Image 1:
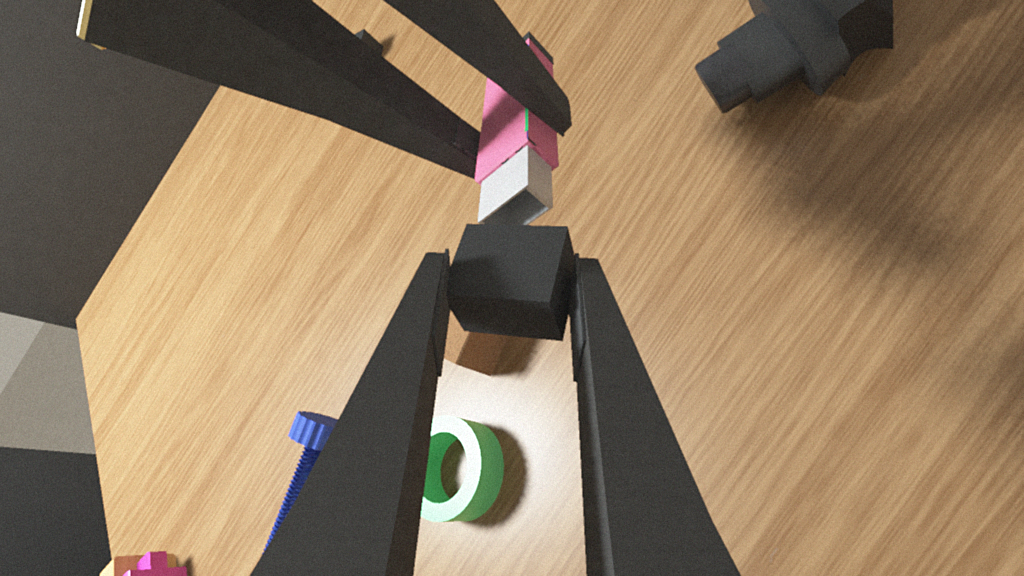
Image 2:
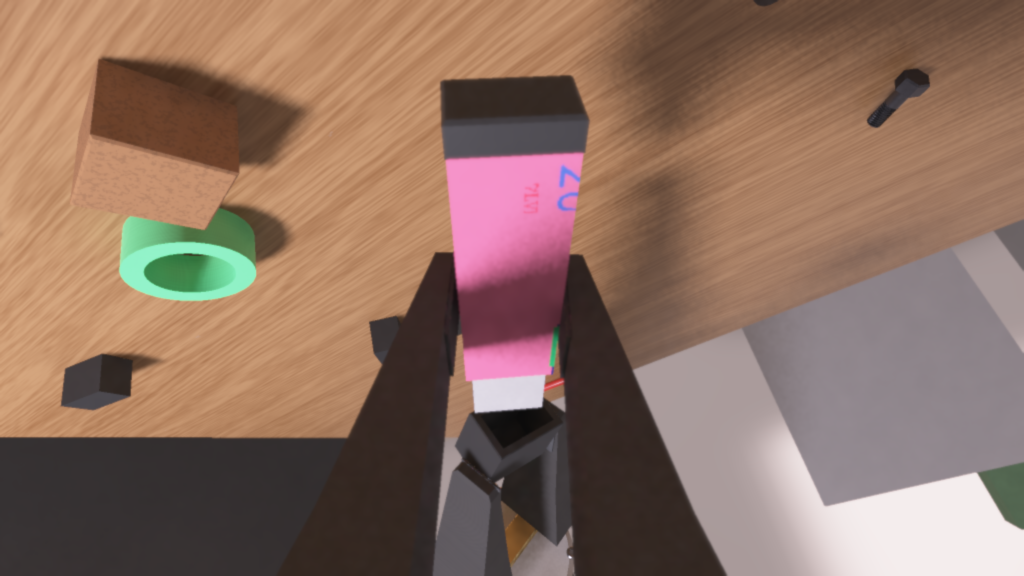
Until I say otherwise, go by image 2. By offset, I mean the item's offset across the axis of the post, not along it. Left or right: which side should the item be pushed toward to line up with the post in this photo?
left
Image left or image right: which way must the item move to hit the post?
Image left
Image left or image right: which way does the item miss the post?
Image right
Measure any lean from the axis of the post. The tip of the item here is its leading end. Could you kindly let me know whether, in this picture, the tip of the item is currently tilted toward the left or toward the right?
The tip is tilted toward the right.
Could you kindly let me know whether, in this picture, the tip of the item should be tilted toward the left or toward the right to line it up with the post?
The tip should be tilted toward the left.
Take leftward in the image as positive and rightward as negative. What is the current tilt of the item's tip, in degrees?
-15.6°
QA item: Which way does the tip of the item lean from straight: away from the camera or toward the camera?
The tip leans 3.8° away from the camera.
